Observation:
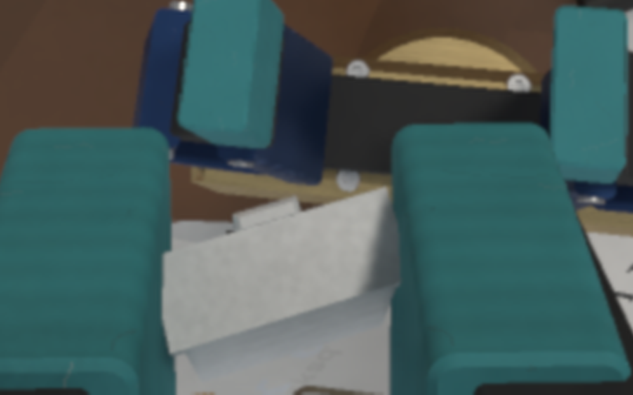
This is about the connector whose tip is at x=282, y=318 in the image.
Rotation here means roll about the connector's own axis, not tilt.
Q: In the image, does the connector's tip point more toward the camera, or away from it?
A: Away
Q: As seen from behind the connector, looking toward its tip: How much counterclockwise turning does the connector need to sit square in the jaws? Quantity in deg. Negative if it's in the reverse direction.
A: -15
